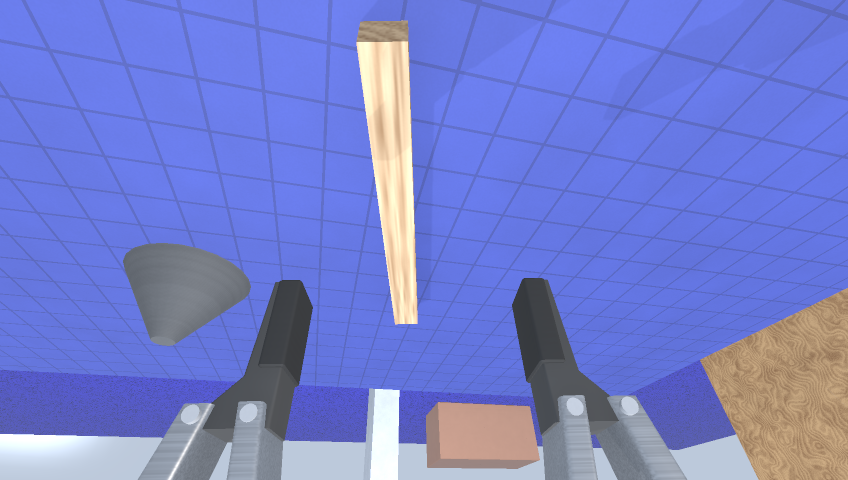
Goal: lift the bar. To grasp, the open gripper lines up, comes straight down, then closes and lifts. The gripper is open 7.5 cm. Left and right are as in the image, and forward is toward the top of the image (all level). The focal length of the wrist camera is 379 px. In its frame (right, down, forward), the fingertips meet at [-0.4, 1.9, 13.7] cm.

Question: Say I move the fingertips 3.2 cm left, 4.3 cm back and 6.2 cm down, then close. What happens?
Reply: It's held firmly, and lifts cleanly.

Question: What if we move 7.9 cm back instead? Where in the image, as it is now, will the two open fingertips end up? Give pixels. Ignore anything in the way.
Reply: [344, 372] and [487, 370]

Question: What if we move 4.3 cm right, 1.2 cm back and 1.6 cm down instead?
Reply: [427, 273] and [607, 272]
